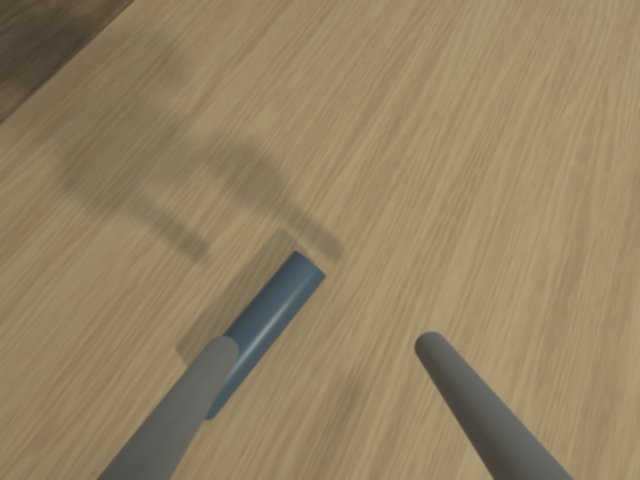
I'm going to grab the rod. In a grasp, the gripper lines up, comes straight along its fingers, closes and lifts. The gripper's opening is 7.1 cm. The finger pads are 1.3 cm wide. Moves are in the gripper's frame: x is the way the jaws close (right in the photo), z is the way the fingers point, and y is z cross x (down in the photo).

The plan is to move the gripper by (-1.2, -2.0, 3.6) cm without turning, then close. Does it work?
No.

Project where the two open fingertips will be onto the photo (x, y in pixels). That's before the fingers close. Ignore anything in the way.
(235, 277) and (367, 274)

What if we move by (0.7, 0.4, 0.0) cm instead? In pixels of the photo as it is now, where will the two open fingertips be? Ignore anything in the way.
(257, 357) and (430, 353)
